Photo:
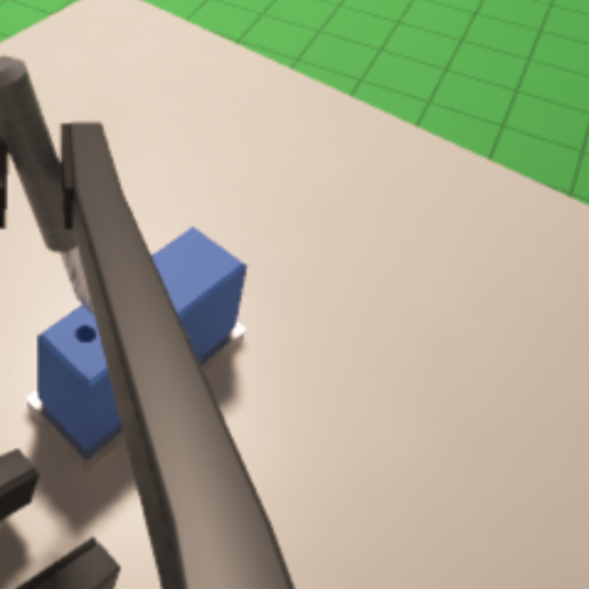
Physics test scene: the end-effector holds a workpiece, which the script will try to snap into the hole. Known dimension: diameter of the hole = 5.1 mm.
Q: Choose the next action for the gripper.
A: Tilt the workpiece's tail end 15.1° to the right, pivoting on its tip. Move the workpiece 1 mm to the left and 3 mm away from the viewer. Then push it straight in.
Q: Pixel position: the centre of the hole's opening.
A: (85, 334)
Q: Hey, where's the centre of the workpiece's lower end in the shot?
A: (91, 312)
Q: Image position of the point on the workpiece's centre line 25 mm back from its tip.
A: (63, 236)
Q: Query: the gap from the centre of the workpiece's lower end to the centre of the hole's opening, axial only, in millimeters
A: 12
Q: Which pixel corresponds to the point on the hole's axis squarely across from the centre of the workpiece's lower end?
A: (86, 300)
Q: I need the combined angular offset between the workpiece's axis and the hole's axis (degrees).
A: 15.1
